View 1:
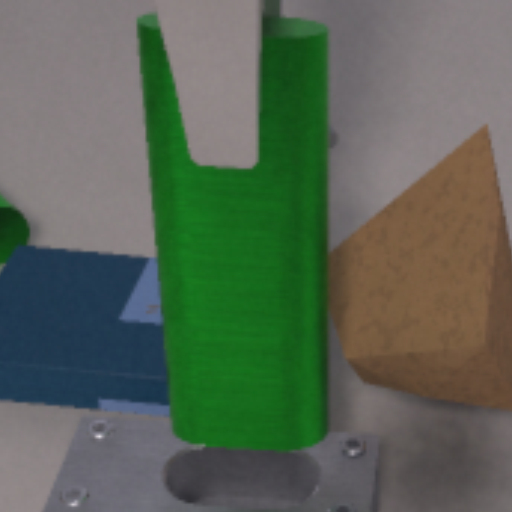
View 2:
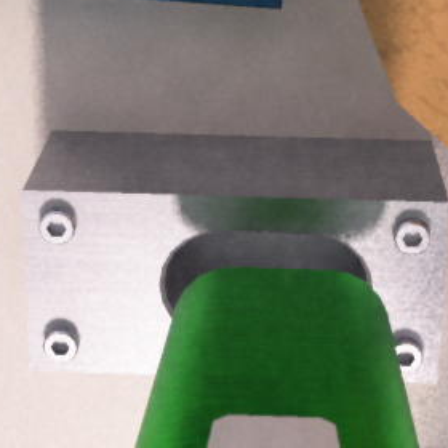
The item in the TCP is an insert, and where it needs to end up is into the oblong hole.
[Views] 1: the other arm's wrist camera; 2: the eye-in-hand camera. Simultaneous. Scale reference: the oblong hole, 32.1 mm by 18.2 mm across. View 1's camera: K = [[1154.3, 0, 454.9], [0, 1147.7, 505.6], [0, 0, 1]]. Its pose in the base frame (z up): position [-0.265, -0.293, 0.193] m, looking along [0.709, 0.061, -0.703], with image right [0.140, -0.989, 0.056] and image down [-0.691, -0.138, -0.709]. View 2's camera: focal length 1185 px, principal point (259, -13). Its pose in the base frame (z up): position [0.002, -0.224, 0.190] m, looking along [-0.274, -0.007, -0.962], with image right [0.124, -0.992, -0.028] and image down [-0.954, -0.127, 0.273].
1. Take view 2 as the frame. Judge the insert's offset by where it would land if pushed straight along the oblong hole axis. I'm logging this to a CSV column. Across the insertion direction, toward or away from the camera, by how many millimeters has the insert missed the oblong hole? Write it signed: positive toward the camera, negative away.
0.9
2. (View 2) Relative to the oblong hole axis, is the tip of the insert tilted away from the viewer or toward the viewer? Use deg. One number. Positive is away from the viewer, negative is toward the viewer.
11.9
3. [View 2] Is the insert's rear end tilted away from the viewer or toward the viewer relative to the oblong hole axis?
Toward
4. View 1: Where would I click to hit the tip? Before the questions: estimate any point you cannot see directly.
(250, 426)
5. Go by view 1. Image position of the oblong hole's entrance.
(242, 474)
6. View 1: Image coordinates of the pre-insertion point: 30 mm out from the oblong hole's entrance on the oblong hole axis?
(231, 362)
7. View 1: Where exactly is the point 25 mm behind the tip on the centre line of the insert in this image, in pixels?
(245, 313)
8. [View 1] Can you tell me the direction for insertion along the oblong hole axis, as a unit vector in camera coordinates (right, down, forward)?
[-0.06, 0.71, 0.70]
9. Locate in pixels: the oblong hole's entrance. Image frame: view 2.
(265, 288)
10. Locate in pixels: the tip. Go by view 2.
(280, 328)
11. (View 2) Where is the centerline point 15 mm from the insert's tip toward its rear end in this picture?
(279, 368)
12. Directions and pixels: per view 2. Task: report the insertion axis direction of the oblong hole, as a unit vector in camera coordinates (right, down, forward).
[0.03, -0.27, 0.96]
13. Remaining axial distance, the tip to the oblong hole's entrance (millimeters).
12.9 mm
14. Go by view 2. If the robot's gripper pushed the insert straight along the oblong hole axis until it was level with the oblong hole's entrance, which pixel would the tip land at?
(281, 283)
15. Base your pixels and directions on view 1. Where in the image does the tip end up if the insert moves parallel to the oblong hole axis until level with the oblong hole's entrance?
(254, 472)
